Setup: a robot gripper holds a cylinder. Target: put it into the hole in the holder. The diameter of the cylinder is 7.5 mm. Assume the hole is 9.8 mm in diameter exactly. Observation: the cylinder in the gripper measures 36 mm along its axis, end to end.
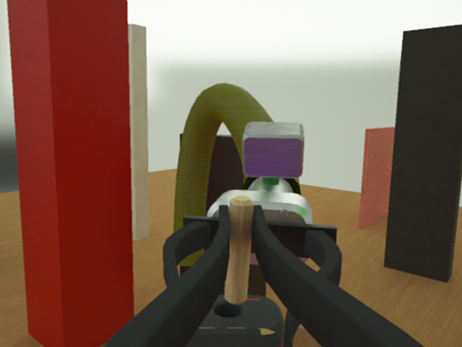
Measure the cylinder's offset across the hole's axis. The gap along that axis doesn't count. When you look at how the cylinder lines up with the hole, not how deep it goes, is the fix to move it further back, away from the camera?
Yes
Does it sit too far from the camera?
No.
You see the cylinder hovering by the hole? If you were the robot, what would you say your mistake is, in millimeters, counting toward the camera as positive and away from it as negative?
+4 mm
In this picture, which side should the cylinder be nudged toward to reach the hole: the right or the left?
It should be nudged toward the left.
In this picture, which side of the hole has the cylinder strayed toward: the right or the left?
It has strayed toward the right.
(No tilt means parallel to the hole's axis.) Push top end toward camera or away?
away
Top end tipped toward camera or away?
toward
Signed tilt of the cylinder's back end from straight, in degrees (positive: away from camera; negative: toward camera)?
-6°
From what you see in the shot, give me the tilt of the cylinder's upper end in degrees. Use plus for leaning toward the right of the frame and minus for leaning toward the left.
2°
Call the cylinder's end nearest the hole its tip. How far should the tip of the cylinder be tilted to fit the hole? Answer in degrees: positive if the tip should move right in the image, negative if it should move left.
+2°
